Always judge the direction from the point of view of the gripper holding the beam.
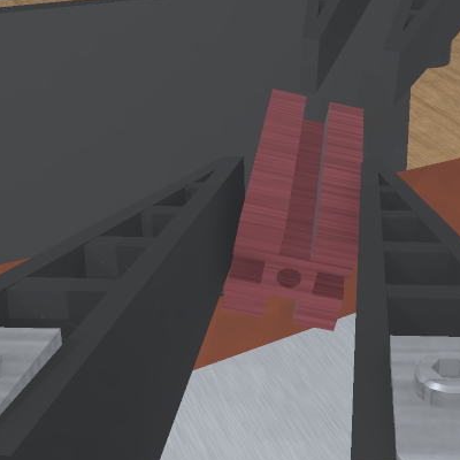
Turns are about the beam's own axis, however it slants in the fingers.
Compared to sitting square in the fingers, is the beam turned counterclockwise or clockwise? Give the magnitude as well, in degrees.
13° clockwise
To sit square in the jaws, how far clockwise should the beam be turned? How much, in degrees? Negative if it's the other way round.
-13
